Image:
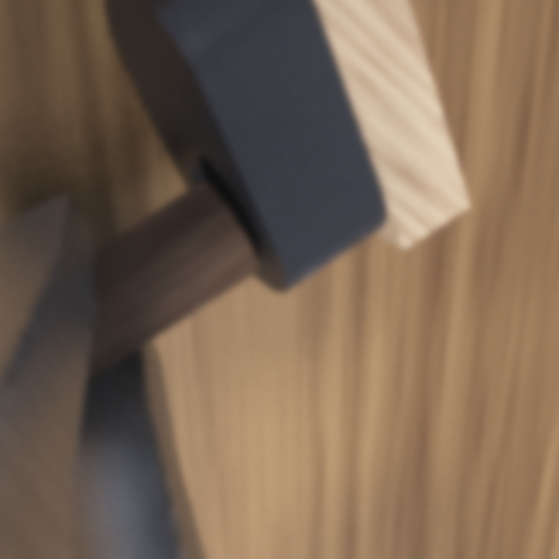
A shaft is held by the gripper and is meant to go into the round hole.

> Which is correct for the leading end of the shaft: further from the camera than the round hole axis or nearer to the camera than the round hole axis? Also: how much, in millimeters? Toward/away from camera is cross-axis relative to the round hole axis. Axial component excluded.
Hard to tell from this view: probably between 5.0 mm nearer and 5.0 mm further. A closer look or another angle would help.
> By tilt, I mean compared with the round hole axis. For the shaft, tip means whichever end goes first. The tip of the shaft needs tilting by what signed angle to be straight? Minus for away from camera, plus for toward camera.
-5°
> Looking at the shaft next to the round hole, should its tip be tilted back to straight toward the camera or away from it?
Its tip should be tilted back away from the camera.
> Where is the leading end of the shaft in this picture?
(229, 226)
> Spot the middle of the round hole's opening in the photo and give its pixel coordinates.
(222, 205)
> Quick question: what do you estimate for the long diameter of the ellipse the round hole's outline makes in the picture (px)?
110 px
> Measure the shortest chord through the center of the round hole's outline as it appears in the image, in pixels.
27 px
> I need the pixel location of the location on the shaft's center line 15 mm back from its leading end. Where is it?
(151, 277)
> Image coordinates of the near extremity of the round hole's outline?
(234, 196)
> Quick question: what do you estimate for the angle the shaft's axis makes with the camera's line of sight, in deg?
81°
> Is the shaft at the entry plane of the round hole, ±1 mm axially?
yes
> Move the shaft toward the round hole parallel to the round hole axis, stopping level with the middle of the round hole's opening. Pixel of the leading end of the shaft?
(234, 223)
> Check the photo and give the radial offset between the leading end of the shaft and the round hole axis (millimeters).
3.5 mm
